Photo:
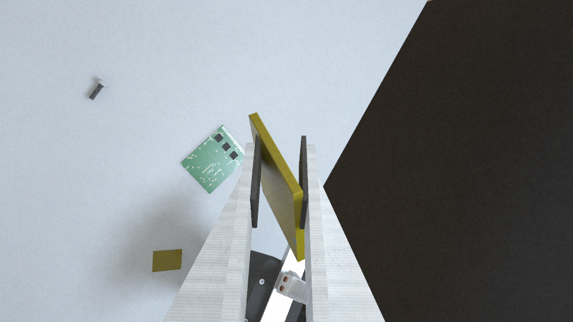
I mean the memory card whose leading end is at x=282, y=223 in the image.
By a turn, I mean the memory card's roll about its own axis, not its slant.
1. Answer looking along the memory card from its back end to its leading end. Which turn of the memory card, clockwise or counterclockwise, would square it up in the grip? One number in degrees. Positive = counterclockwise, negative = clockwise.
-25
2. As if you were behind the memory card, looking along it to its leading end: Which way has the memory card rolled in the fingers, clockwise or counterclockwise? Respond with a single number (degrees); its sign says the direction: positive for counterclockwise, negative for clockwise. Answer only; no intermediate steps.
25
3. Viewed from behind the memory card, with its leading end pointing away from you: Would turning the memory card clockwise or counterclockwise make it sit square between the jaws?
Clockwise
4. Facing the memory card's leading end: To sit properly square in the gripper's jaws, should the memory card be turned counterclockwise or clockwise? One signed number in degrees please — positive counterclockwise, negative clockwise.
25
